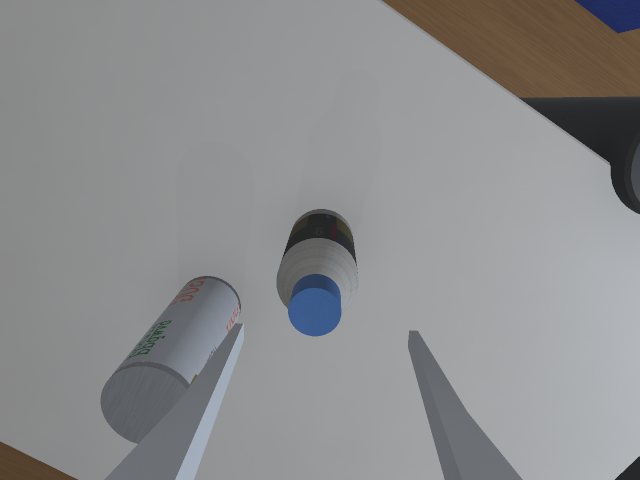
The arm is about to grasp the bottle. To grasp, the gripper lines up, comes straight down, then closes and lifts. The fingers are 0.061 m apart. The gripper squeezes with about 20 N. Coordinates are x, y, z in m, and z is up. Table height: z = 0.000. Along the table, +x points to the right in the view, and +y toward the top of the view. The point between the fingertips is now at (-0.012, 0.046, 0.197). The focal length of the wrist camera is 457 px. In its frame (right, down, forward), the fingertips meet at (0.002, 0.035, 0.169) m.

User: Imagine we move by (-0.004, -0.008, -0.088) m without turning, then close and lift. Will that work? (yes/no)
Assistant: no

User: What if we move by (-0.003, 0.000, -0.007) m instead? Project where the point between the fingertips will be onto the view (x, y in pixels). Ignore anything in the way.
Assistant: (319, 325)

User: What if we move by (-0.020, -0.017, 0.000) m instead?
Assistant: (273, 373)

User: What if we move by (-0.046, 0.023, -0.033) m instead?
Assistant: (220, 245)

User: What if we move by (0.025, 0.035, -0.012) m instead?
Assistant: (393, 234)

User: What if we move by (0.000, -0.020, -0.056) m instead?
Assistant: (327, 315)

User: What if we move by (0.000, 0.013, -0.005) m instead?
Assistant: (326, 295)

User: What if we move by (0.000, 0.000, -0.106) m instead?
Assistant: (329, 246)
